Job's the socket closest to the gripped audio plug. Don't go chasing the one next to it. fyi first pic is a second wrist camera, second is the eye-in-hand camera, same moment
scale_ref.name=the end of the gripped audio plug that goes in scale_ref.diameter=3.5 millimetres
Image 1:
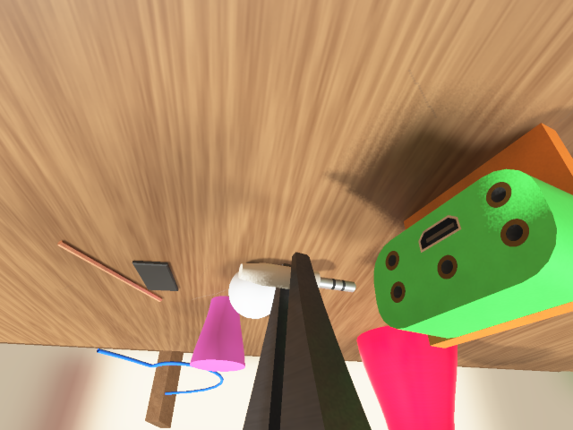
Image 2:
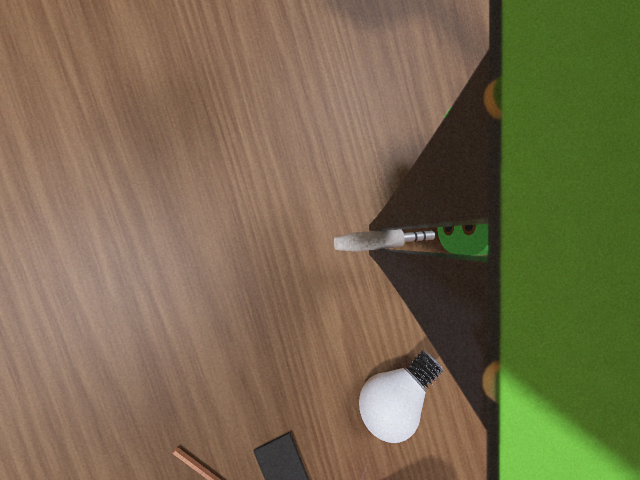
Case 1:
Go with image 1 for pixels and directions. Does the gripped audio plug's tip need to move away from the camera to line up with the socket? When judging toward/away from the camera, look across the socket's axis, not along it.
No
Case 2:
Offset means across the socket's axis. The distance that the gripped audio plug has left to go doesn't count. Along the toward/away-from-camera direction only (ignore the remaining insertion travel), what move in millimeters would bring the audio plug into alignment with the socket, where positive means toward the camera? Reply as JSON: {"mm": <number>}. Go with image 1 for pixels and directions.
{"mm": 3.3}
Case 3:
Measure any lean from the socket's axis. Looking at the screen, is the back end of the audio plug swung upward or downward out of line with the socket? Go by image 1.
downward
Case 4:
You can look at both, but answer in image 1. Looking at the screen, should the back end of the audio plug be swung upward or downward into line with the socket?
upward
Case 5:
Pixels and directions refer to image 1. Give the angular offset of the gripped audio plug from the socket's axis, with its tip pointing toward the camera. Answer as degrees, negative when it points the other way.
3.4
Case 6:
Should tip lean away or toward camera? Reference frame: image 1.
away
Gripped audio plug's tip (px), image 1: (354, 287)
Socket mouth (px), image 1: (397, 292)
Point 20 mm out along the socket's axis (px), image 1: (348, 280)
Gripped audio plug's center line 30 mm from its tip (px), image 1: (268, 274)
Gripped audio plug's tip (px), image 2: (433, 235)
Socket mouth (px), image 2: (468, 226)
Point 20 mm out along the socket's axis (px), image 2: (422, 225)
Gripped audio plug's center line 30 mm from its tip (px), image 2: (358, 241)
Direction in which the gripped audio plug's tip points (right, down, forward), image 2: [0.97, -0.08, 0.21]
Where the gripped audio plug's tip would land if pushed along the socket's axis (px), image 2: (468, 235)
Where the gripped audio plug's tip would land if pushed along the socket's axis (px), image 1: (390, 295)
